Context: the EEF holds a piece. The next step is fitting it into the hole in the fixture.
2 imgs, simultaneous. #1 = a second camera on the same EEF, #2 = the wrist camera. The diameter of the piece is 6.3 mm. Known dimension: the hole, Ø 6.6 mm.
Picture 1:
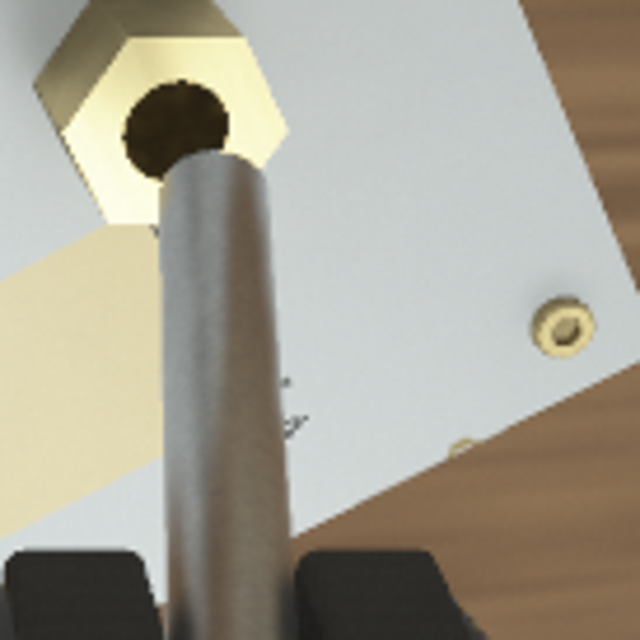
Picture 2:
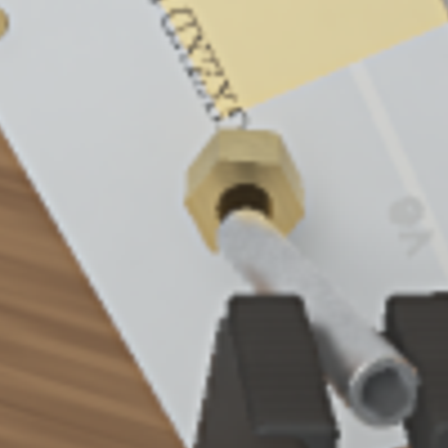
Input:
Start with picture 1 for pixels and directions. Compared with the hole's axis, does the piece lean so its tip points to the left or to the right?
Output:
right
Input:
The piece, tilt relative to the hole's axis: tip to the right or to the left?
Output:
right
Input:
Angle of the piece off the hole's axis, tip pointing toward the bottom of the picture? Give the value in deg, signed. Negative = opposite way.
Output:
-13
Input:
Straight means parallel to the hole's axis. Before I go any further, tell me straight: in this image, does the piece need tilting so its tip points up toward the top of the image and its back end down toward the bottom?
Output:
No
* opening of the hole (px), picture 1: (176, 132)
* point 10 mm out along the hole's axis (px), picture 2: (245, 251)
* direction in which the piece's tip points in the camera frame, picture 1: [0.12, -0.64, 0.76]
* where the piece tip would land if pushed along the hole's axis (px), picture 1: (176, 144)
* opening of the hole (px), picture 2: (244, 209)
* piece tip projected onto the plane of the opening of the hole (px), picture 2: (244, 202)
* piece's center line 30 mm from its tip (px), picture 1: (228, 543)
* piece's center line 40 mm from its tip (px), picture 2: (353, 357)
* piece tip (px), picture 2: (244, 237)
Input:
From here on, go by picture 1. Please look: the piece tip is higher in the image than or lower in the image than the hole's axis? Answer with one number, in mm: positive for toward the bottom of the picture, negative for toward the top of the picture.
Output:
0.8
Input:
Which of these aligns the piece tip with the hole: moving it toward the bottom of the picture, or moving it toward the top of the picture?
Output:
up
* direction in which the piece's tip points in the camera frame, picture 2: [-0.12, -0.25, 0.96]
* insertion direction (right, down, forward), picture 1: [-0.11, -0.45, 0.89]
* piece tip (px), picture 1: (213, 195)
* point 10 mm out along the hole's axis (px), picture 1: (221, 194)
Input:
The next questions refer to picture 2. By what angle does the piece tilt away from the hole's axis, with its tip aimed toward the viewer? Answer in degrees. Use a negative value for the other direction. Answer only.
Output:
-13
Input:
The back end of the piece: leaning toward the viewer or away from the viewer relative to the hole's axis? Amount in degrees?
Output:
toward, 13 degrees
